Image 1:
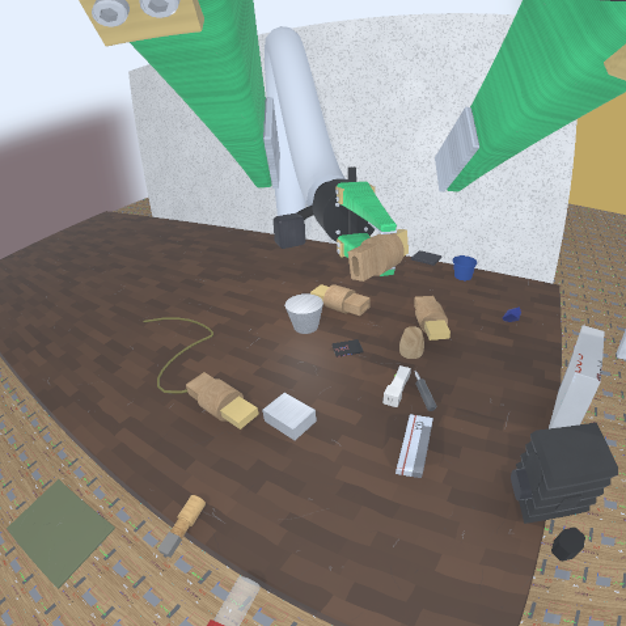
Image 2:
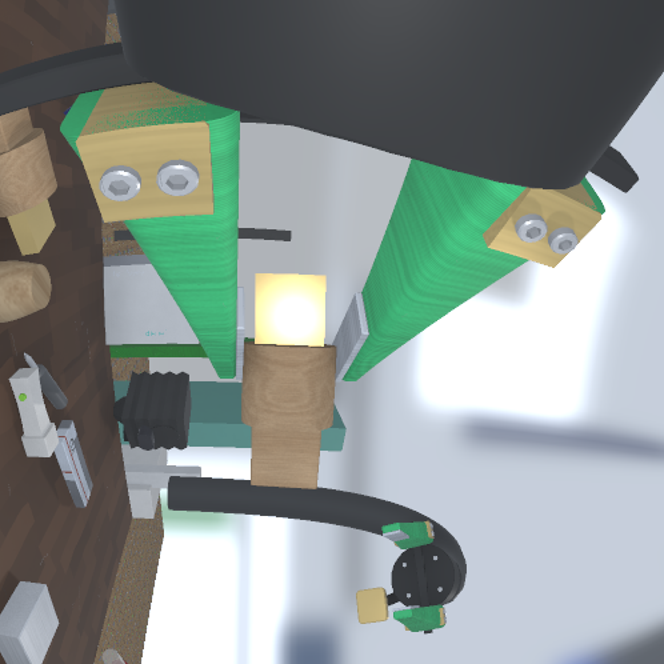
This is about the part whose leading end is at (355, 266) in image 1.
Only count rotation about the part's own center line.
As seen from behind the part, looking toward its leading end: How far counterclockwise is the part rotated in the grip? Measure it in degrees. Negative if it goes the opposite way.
-8.7
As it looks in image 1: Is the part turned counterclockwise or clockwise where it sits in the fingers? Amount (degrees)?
counterclockwise, 8.7°
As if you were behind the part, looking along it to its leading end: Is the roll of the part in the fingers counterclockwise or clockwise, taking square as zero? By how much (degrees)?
clockwise, 8.7°
